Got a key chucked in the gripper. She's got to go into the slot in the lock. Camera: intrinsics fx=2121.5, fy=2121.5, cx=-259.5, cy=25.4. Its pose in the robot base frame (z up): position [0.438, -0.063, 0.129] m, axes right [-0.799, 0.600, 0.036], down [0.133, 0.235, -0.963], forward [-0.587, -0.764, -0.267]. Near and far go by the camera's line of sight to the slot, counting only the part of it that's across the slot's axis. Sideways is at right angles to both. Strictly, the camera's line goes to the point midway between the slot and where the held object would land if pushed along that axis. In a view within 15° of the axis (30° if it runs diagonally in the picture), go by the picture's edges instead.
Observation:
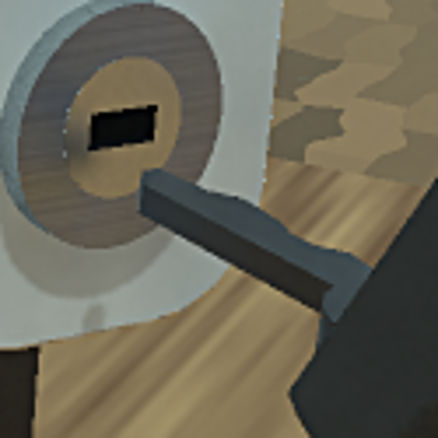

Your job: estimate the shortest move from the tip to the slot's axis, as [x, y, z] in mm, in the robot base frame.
[-0.2, 0.0, 3.5]
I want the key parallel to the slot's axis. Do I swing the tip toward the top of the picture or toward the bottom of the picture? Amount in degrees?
1° down
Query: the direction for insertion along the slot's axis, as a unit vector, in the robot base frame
[-0.15, -0.99, 0.00]
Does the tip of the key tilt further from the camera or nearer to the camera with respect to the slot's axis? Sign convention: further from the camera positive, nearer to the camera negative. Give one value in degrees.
2
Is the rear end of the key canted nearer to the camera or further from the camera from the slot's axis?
nearer
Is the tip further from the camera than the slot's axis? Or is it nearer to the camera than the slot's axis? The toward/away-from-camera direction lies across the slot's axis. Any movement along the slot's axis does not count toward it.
further
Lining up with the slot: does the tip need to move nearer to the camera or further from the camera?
nearer
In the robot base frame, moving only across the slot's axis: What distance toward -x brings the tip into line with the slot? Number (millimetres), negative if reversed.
0
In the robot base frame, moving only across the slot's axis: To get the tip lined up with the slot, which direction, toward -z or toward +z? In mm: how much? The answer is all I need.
3 mm +z
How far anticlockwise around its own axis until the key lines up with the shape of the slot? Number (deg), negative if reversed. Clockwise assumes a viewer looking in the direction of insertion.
3
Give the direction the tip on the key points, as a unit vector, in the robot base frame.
[-0.19, -0.98, 0.00]
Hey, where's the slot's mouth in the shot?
[122, 127]
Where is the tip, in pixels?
[149, 183]
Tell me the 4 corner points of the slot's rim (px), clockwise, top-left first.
[90, 113], [157, 104], [153, 141], [87, 151]
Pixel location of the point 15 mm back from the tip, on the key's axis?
[270, 248]
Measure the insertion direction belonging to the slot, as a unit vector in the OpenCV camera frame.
[-0.47, -0.25, 0.84]
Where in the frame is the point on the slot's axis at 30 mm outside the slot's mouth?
[390, 252]
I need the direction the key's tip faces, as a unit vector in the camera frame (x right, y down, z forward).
[-0.44, -0.26, 0.86]
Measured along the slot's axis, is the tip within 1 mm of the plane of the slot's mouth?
no
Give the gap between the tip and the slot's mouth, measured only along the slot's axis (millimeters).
4
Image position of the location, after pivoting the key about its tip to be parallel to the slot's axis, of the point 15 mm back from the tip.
[276, 246]
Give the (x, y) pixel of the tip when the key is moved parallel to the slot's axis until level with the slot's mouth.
[117, 167]
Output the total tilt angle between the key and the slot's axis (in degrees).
2
